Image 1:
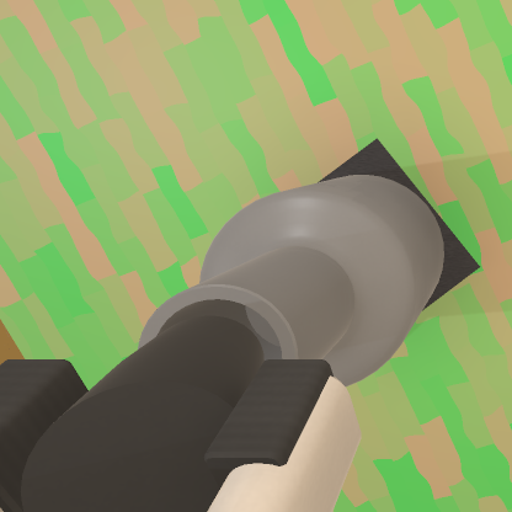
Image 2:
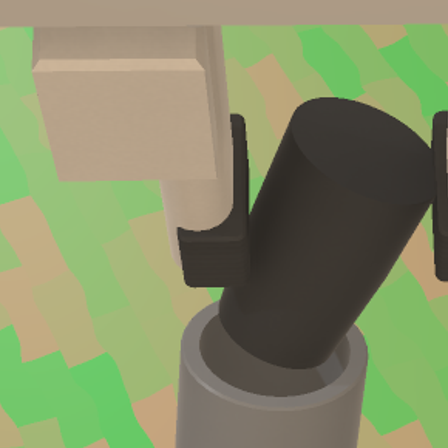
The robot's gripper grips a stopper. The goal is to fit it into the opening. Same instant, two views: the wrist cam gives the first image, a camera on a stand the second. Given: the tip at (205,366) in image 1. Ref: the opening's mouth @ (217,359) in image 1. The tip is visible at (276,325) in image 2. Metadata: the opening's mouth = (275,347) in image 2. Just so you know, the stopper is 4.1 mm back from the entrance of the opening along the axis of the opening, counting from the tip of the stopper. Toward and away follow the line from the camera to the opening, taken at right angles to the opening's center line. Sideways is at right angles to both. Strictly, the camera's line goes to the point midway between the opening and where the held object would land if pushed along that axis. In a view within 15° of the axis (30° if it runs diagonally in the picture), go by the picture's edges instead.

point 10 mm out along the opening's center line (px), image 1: (186,381)
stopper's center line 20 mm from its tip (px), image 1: (176,416)
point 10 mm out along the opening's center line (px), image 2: (280,297)
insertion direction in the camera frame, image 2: [-0.17, 0.77, 0.61]
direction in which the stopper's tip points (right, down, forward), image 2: [-0.46, 0.72, 0.53]
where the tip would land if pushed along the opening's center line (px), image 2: (274,346)
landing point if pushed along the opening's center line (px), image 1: (217,358)

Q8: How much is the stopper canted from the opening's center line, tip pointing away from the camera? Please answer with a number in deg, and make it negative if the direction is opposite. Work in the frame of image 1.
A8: 14

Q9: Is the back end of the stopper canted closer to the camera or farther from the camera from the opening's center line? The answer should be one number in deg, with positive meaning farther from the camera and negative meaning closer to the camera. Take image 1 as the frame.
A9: -14

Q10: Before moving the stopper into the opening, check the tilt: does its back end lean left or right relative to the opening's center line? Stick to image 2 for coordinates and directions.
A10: right
